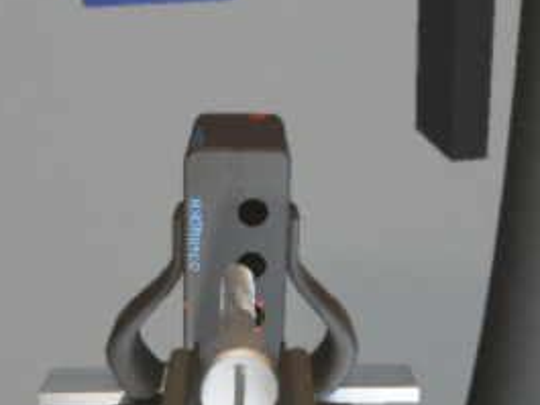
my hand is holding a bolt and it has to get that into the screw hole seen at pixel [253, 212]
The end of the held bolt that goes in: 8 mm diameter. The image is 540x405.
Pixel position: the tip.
(237, 278)
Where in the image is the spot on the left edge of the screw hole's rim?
(237, 212)
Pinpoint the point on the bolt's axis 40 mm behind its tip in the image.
(239, 379)
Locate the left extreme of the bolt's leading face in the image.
(221, 278)
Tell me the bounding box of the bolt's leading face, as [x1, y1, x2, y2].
[221, 263, 252, 292]
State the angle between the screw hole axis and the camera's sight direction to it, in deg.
27 deg
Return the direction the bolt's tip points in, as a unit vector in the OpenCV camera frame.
[-0.09, -0.09, 0.99]
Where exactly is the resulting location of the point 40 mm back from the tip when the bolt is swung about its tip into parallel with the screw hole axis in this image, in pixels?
(233, 401)
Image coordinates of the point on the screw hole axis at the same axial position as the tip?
(254, 261)
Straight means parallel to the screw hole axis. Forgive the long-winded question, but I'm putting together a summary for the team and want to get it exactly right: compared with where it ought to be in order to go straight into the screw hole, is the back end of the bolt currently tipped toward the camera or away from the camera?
Toward
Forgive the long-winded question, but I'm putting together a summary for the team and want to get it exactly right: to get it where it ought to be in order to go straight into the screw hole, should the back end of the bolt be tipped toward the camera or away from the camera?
Away
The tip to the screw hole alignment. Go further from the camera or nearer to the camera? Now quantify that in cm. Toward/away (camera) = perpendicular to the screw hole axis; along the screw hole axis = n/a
Nearer, 0.46 cm
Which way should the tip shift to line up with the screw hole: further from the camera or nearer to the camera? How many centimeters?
Nearer, 0.46 cm
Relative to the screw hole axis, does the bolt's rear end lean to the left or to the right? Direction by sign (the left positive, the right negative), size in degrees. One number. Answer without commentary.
-1
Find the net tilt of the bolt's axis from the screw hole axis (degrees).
6 deg
